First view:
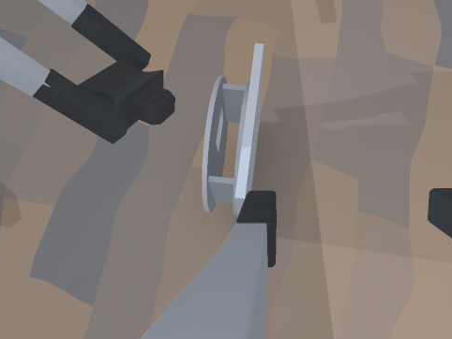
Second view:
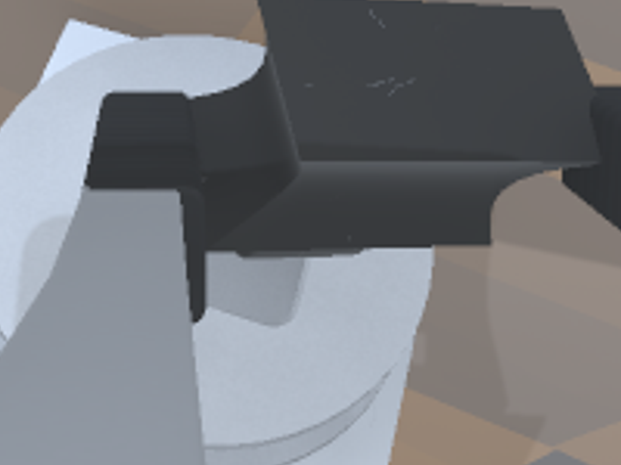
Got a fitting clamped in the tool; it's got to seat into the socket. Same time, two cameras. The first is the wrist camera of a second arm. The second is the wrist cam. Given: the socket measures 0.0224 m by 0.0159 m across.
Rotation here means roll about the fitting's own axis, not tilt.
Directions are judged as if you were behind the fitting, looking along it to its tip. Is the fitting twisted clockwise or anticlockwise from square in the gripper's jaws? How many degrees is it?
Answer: 10 degrees anticlockwise

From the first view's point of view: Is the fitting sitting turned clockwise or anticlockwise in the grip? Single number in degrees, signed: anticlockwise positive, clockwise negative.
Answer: -10

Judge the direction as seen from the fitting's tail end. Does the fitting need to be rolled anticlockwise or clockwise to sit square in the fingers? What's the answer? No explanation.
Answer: clockwise

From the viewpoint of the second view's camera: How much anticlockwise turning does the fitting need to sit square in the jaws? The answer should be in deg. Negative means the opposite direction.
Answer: -10
